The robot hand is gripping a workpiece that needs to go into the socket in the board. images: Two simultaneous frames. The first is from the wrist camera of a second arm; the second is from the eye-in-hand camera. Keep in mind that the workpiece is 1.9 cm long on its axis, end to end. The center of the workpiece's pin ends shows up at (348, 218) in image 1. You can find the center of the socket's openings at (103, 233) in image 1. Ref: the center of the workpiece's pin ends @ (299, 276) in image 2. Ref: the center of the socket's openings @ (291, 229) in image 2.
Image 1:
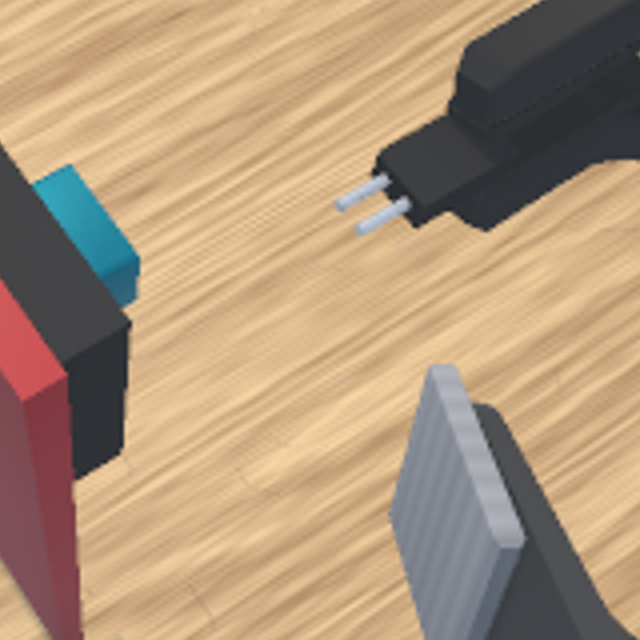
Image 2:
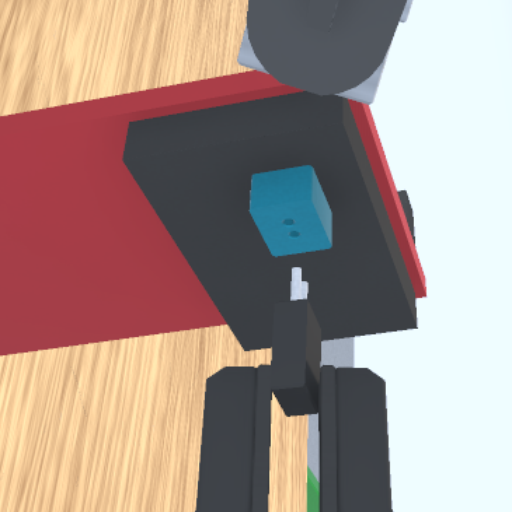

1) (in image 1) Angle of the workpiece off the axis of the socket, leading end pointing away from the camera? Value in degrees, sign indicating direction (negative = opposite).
0
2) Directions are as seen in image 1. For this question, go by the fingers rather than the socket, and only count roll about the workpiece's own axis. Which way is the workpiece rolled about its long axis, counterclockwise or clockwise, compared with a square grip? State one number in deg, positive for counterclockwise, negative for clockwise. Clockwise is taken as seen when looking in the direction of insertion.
+15
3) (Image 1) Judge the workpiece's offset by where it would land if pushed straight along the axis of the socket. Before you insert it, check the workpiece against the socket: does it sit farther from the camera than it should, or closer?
Closer
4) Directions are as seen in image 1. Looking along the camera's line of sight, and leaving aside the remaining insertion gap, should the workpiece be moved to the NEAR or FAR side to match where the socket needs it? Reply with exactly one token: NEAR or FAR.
FAR
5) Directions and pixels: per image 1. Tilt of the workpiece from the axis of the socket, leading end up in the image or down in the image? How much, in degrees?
1° up
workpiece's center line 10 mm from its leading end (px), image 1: (424, 174)
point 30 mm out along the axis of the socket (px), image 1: (322, 108)
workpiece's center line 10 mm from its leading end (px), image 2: (297, 340)
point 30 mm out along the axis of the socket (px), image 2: (286, 397)
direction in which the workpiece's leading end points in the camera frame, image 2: [0.00, -0.74, 0.68]
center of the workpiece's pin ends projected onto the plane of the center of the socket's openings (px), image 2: (302, 164)
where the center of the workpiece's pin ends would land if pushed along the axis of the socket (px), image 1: (187, 314)
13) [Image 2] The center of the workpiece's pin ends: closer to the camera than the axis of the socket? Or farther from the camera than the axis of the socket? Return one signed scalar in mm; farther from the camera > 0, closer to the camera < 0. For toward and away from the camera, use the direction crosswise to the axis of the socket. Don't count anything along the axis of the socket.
-16.6
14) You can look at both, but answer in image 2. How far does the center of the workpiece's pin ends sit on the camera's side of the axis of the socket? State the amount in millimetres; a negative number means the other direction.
+16.6
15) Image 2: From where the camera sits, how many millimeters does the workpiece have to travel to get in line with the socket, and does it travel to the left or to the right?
1.5 mm, to the left
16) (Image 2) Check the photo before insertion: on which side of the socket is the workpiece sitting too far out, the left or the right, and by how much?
The right, 1.5 mm
